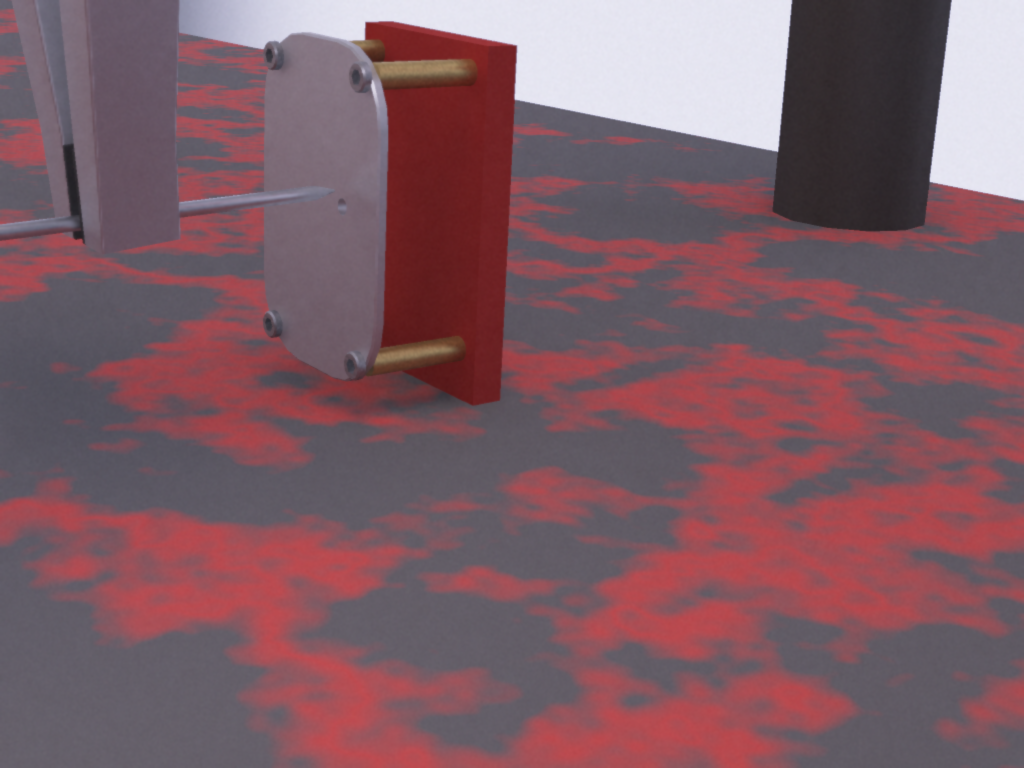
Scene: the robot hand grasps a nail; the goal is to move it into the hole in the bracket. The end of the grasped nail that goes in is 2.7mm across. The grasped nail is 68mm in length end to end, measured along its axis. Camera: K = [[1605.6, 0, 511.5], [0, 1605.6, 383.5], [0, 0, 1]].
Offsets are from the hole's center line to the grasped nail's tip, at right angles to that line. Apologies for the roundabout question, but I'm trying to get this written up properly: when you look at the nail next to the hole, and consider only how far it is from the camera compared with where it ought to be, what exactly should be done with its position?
Move it farther from the camera

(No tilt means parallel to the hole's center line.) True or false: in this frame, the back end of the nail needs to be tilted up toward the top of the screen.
True

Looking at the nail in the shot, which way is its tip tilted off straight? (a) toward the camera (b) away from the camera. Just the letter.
a

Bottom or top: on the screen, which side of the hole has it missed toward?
top

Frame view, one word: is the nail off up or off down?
up

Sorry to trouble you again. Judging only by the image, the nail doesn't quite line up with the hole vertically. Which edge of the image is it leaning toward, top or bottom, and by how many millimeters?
Top, 3.2 mm
